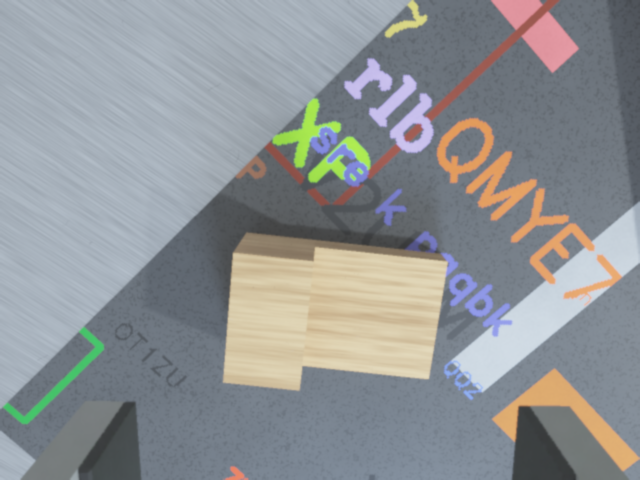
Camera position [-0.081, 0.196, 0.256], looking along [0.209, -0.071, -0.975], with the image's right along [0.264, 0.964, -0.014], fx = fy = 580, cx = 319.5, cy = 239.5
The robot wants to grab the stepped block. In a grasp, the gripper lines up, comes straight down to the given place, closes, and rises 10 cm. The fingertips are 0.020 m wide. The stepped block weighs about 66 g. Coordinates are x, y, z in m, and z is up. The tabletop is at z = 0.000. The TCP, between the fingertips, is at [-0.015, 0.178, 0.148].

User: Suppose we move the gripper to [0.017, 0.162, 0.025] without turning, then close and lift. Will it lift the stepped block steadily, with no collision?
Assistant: Yes.
